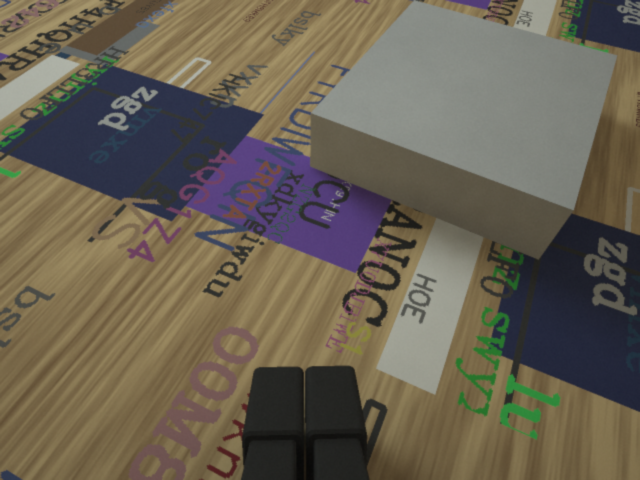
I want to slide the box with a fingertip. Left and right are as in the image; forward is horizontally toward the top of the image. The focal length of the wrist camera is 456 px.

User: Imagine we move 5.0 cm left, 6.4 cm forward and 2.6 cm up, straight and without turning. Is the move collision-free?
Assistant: Yes

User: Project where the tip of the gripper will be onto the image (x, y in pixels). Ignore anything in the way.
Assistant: (103, 95)
